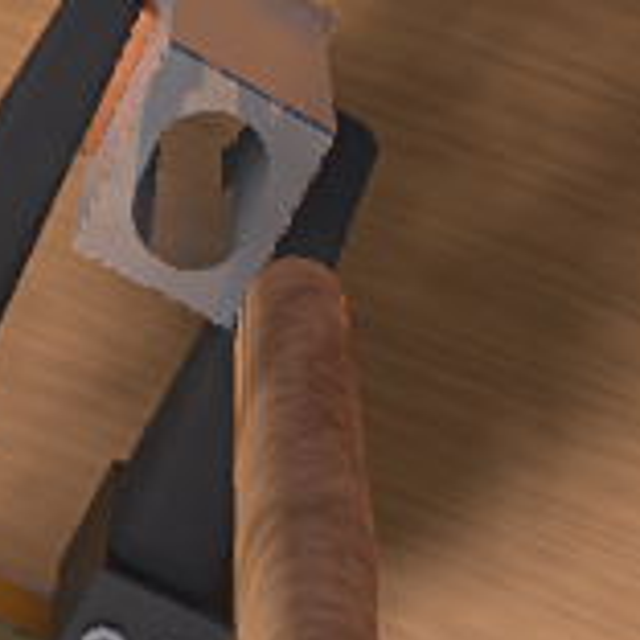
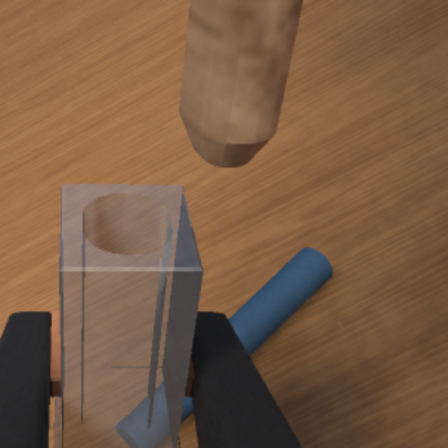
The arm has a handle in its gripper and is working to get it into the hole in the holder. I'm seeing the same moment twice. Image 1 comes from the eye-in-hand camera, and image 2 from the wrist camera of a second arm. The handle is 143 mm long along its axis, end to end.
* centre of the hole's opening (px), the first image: (201, 192)
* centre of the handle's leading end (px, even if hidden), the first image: (287, 312)
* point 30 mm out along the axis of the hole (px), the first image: (196, 316)
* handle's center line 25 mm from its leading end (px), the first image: (295, 428)
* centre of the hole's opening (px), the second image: (126, 222)
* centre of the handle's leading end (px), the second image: (221, 152)
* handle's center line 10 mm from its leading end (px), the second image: (234, 64)
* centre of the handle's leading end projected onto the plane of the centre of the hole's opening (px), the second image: (209, 232)
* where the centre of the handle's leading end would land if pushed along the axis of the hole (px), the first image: (285, 268)
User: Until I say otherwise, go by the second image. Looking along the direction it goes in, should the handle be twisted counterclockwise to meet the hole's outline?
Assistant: No.
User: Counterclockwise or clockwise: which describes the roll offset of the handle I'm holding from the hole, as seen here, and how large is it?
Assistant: Counterclockwise, 17°.
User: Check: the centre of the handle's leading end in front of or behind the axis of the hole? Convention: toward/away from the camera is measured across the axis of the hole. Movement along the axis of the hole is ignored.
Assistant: in front
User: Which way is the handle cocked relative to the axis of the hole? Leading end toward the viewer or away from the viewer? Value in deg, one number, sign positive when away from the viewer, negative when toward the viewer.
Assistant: 0
